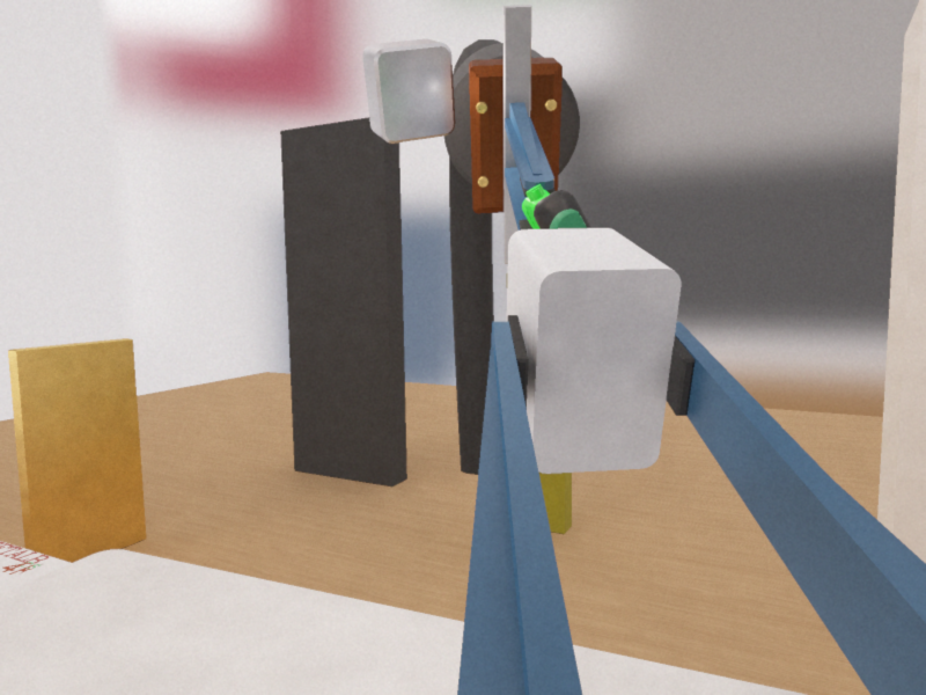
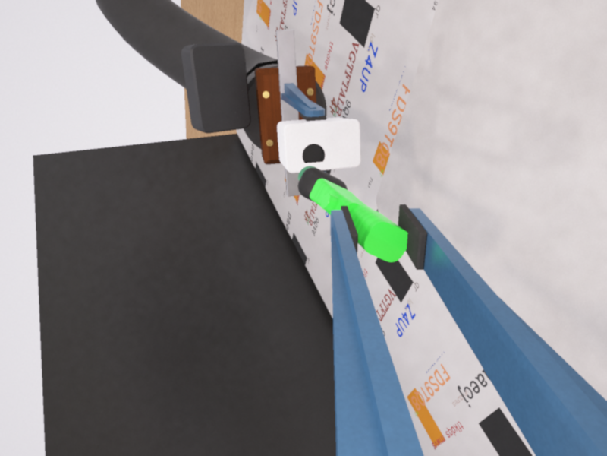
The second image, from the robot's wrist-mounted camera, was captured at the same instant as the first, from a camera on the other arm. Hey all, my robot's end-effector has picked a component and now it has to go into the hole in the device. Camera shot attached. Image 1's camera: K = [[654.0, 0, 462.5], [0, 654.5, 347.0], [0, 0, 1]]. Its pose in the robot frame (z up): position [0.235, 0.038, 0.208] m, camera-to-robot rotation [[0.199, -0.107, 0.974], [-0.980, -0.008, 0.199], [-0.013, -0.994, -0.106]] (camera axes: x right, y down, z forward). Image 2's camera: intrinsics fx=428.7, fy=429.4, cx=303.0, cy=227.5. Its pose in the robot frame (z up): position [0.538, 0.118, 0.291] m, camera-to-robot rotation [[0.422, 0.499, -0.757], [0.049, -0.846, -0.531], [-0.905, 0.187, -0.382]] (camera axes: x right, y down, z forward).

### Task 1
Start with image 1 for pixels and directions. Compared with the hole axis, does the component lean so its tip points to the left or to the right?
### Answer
left

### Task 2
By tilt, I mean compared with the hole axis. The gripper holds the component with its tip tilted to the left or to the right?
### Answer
The tip is tilted to the left.

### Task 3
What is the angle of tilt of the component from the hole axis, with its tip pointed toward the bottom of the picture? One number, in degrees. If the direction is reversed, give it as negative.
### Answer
-6

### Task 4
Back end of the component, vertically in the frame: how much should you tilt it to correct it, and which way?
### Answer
6°, up

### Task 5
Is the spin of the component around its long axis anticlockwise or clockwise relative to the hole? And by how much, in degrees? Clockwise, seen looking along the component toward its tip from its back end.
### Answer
31 degrees clockwise

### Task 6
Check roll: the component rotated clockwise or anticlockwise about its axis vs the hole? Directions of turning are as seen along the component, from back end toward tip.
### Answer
clockwise

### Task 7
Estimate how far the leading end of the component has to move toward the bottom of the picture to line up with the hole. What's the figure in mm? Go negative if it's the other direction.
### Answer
7

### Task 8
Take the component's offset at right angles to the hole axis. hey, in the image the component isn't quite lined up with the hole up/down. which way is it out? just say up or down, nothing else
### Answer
up
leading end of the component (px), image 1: (576, 232)
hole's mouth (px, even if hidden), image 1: (579, 291)
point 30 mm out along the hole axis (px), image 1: (547, 256)
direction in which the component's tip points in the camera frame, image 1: [0.01, 0.27, -0.96]
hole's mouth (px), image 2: (313, 155)
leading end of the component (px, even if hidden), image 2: (309, 177)
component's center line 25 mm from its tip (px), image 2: (328, 193)
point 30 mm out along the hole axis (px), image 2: (327, 164)
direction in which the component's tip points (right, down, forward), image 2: [-0.27, -0.34, 0.90]
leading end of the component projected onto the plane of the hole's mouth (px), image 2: (300, 168)
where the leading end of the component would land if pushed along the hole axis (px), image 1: (607, 258)
